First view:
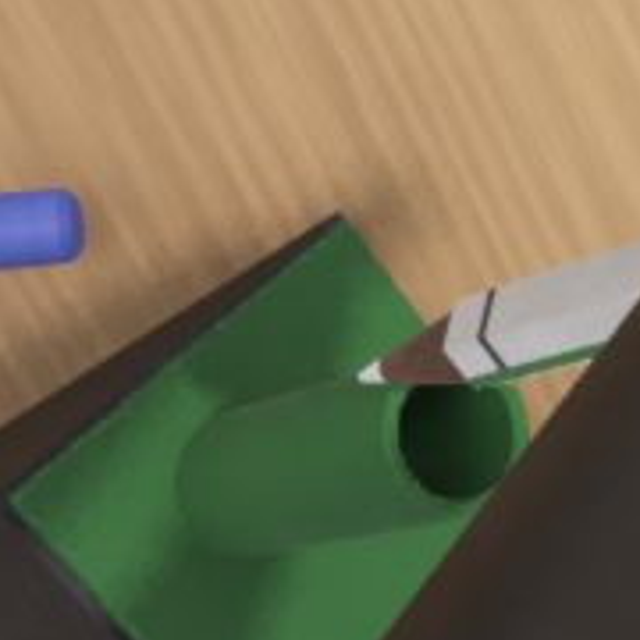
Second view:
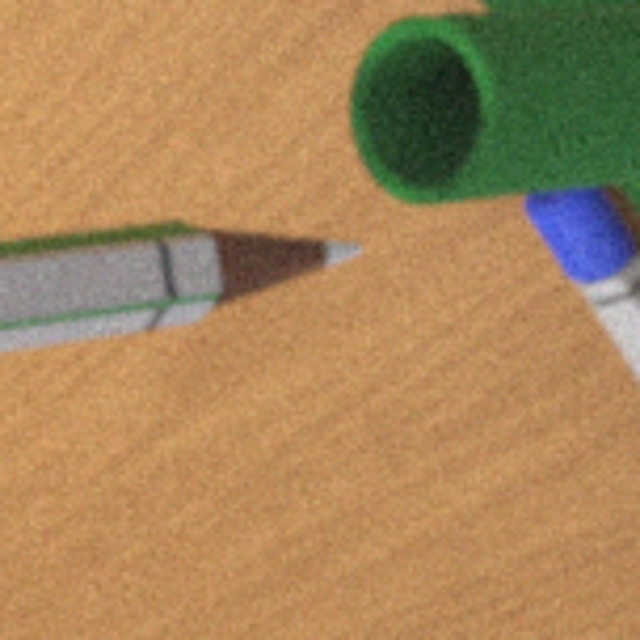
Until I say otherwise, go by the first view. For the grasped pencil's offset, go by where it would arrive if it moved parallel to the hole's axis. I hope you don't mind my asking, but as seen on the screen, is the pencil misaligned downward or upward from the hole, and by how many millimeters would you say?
Upward, 7.7 mm

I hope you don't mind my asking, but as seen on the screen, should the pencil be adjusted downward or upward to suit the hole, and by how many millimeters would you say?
Downward, 7.7 mm

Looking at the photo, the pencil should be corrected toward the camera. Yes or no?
No

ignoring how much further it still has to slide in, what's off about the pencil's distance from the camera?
it's too close

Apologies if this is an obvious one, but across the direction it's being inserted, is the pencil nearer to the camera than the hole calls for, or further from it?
nearer
